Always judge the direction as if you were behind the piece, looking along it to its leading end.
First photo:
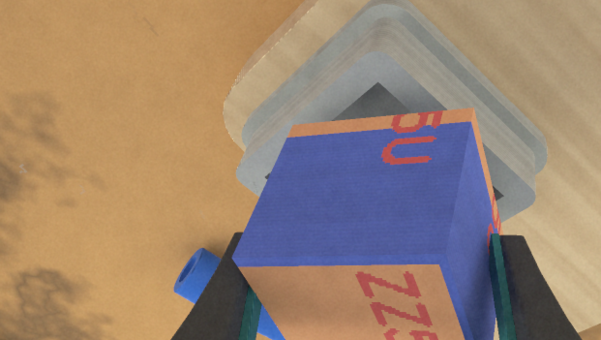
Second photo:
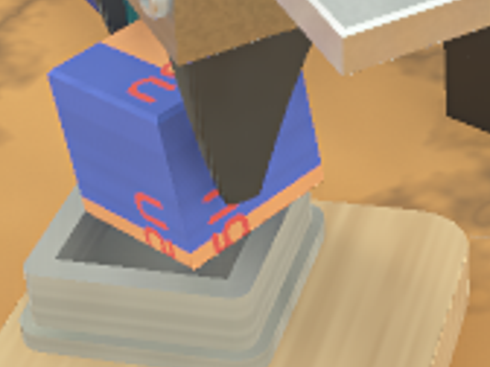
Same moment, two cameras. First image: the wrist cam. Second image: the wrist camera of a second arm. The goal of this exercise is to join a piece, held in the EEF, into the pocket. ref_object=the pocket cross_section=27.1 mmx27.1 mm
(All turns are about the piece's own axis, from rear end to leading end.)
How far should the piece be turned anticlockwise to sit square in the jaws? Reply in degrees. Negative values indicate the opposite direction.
-17.0
